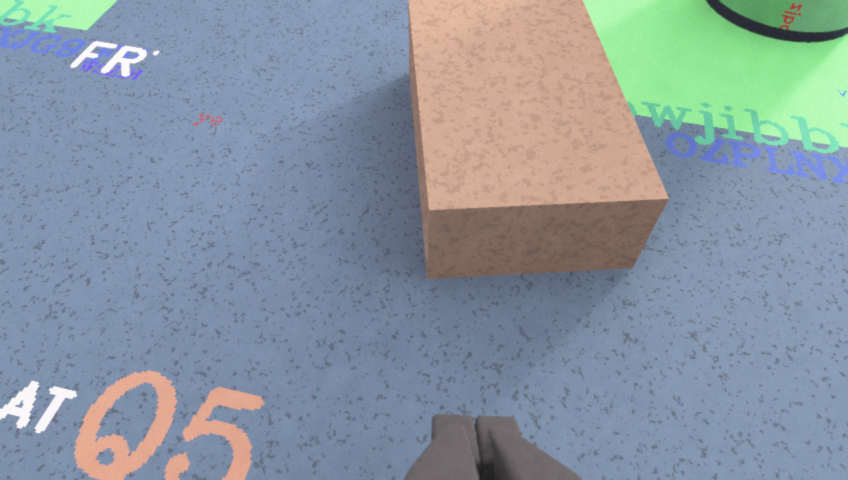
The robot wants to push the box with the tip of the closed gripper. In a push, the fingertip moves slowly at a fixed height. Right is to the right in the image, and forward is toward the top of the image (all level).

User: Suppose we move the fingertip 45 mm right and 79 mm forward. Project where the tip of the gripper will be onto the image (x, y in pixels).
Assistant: [617, 163]

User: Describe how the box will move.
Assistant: It slides, and turns counterclockwise by about 20° (seen from above).

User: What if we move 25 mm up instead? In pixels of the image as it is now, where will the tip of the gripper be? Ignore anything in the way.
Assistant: [484, 388]

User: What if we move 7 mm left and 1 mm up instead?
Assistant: [438, 435]

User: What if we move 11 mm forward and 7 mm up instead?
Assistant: [471, 372]
